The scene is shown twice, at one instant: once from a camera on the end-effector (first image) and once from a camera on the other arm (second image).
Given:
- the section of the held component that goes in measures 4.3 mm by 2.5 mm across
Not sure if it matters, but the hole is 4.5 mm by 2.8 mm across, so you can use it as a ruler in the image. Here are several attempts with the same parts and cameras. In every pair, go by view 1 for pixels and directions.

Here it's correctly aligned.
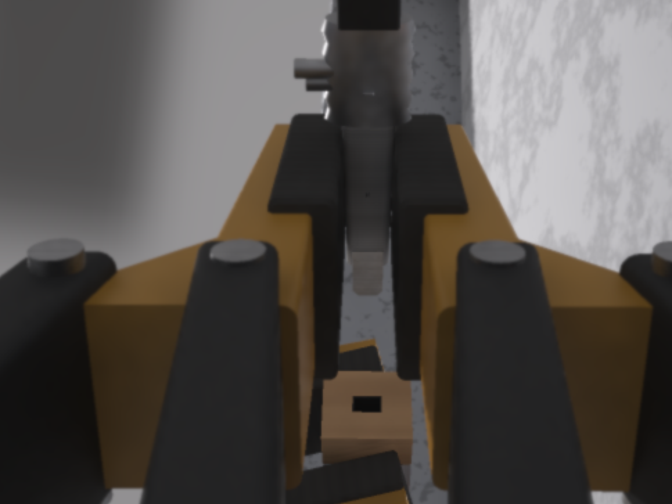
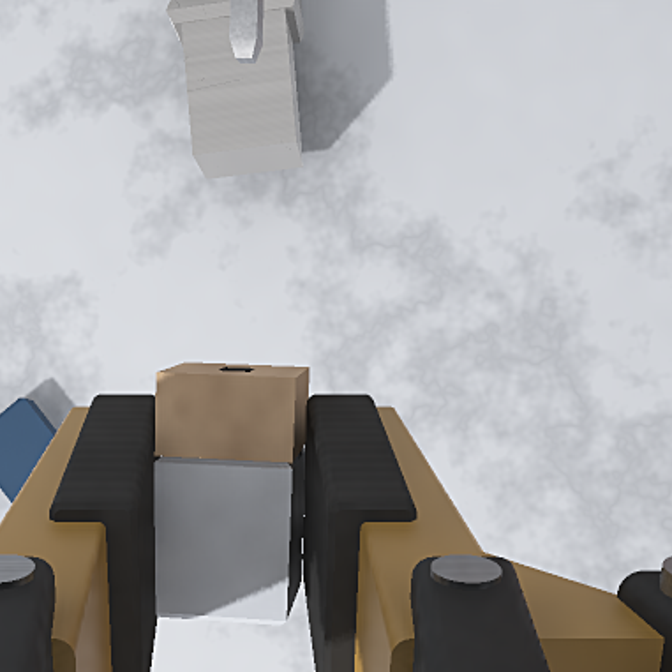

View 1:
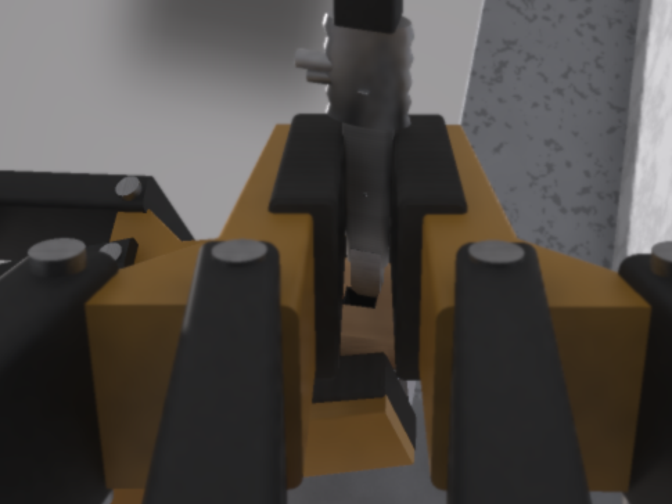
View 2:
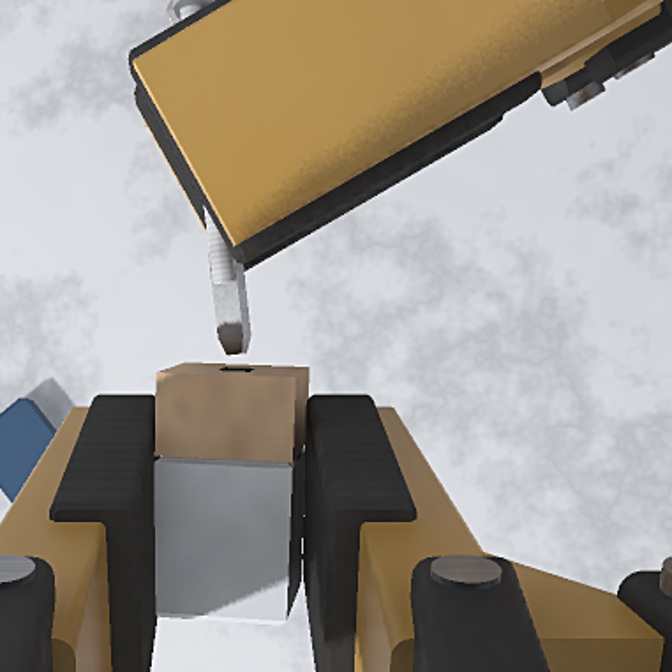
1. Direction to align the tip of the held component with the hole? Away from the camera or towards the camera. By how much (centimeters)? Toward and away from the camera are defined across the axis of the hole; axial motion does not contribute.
0.0 cm

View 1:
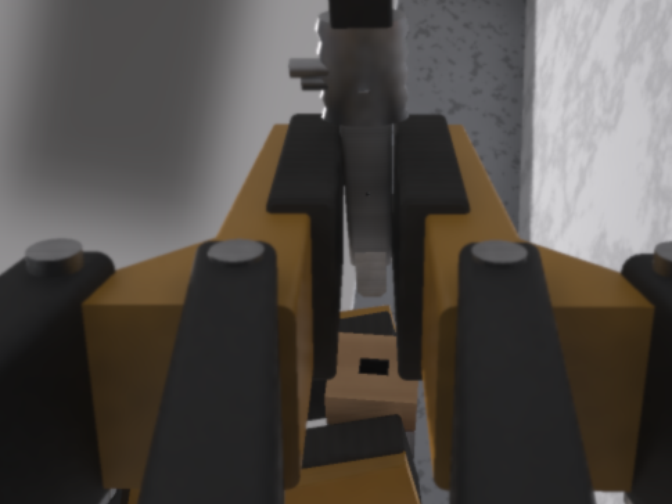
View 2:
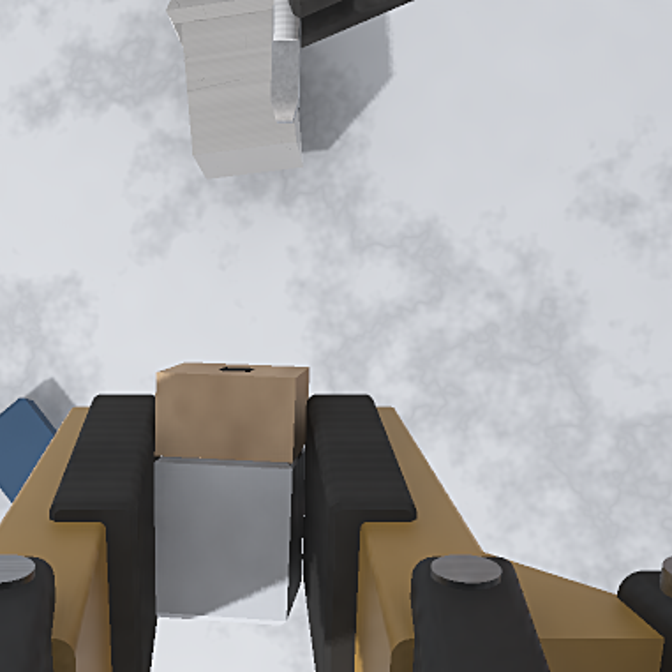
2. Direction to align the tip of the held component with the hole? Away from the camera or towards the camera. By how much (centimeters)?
away, 0.4 cm

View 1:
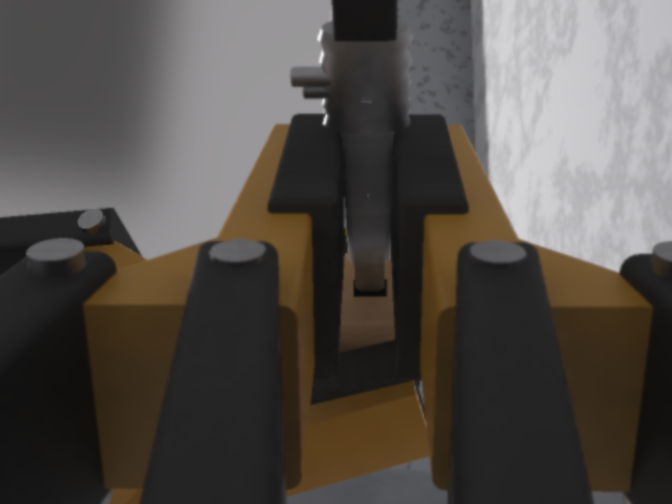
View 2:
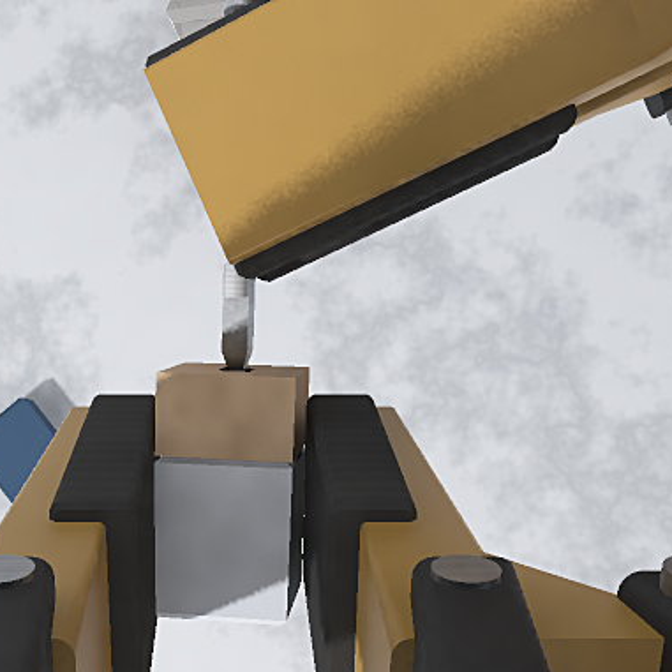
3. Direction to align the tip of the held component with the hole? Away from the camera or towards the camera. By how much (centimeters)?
0.0 cm

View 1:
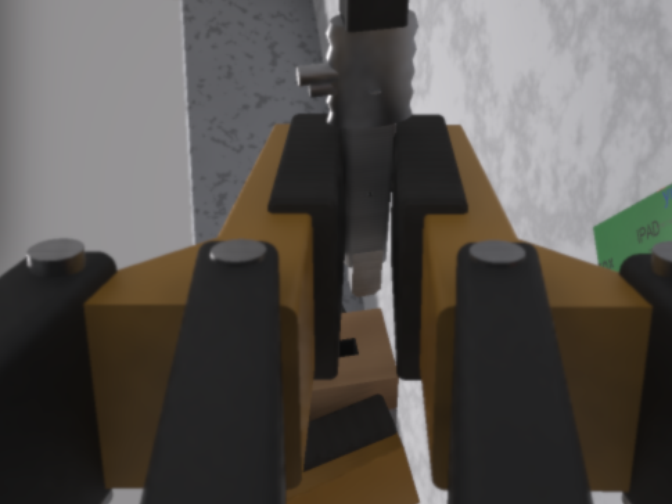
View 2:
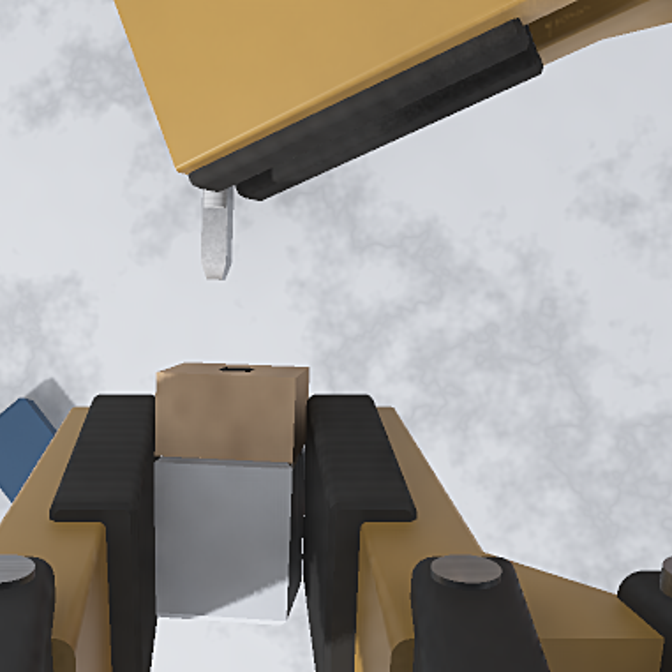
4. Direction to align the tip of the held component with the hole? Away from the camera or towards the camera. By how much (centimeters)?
towards, 0.4 cm

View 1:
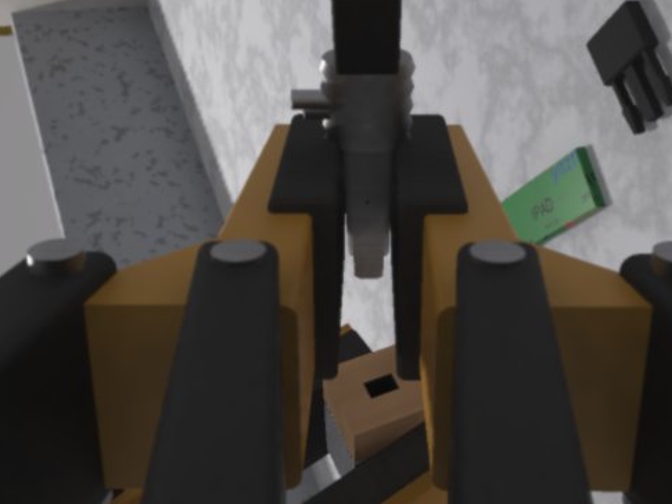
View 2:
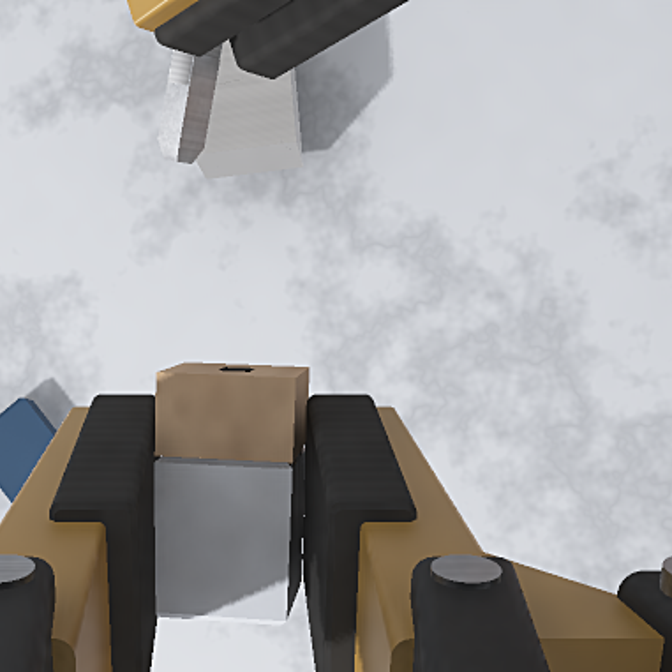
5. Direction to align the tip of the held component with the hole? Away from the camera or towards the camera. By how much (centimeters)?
towards, 0.6 cm
